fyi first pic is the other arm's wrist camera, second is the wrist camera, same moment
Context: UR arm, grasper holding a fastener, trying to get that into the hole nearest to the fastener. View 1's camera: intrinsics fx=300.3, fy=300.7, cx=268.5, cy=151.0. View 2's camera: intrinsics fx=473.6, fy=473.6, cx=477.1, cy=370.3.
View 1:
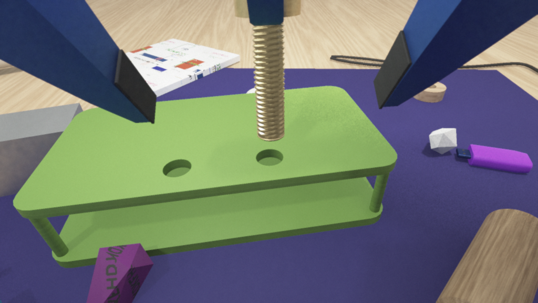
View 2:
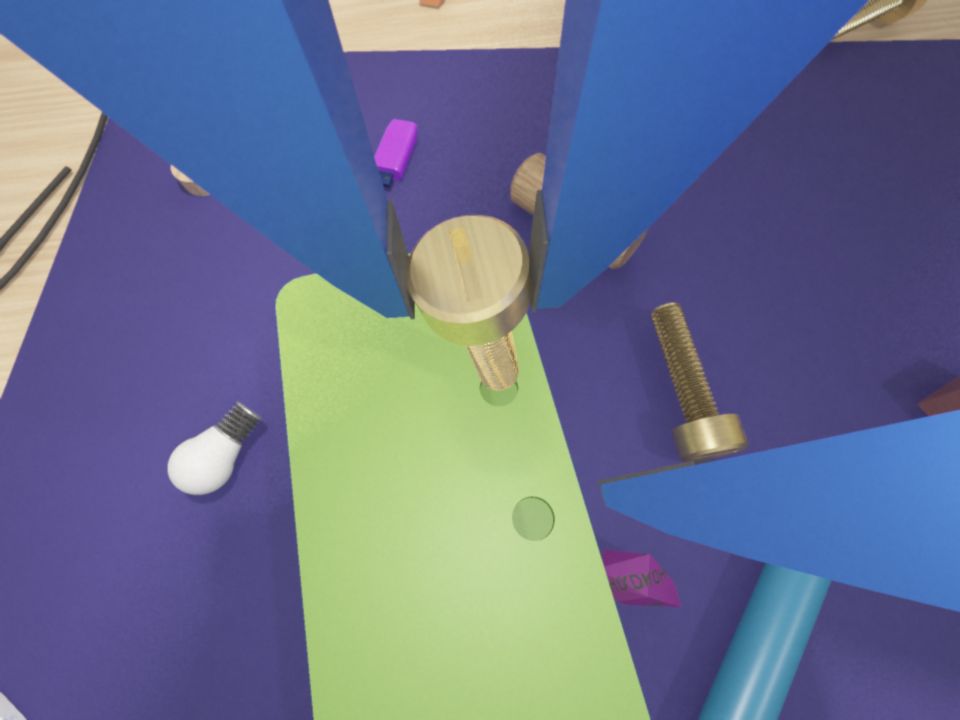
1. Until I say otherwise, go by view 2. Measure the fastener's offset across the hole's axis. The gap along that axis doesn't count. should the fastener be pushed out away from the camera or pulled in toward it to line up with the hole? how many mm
pulled in toward the camera, 1 mm

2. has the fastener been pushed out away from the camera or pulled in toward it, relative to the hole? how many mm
pushed out away from the camera, 1 mm

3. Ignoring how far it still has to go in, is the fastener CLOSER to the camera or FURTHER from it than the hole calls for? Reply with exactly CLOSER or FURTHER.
FURTHER

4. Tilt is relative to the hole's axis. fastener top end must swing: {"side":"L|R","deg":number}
{"side":"R","deg":7}
